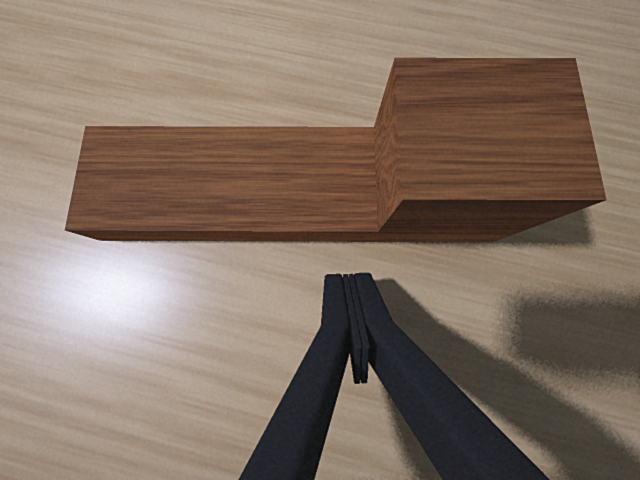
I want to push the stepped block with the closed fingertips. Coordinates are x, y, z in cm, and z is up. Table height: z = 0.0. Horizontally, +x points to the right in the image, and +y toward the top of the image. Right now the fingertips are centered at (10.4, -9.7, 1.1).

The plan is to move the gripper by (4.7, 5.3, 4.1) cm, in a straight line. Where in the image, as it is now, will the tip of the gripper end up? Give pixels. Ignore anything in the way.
(542, 71)

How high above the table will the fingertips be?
5.2 cm

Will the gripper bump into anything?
Yes
